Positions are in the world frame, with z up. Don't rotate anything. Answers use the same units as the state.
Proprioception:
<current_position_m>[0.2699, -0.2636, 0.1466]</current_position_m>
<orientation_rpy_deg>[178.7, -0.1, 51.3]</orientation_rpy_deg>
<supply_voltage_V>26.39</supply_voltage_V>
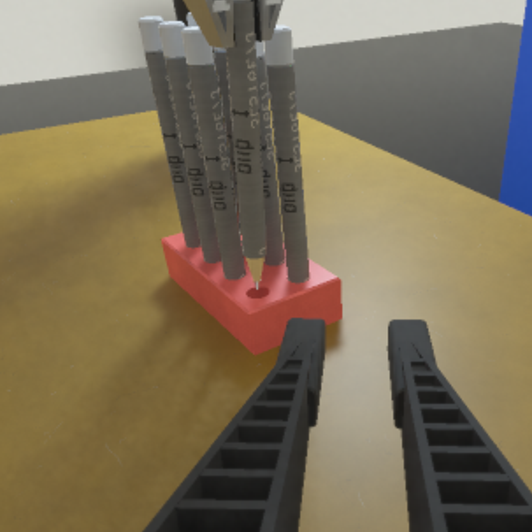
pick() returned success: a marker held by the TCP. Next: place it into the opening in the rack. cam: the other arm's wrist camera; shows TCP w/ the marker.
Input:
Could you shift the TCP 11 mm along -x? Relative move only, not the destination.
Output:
[-0.0110, 0.0000, 0.0000]
